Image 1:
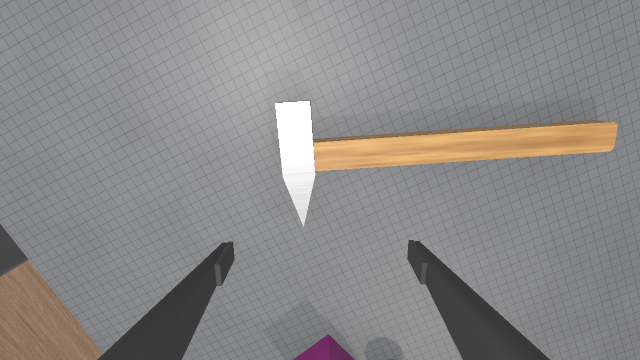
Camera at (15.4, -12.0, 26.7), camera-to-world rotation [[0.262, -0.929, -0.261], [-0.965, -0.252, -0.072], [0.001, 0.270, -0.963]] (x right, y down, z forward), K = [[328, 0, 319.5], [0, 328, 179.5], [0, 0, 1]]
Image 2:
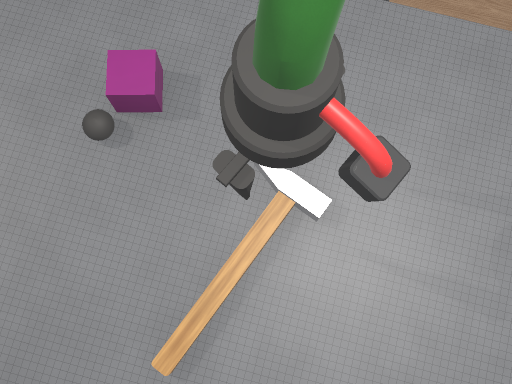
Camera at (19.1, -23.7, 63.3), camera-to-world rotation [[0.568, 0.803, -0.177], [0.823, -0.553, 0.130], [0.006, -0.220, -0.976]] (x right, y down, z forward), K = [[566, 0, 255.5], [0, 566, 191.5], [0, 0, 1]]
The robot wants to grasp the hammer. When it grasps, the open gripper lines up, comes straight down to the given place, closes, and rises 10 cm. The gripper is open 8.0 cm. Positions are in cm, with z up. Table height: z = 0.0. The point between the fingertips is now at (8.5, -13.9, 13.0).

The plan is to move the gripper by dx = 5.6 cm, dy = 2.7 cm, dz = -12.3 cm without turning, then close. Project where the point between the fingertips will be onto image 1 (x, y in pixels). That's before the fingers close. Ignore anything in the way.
(305, 102)

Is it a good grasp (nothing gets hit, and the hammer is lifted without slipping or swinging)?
Yes.
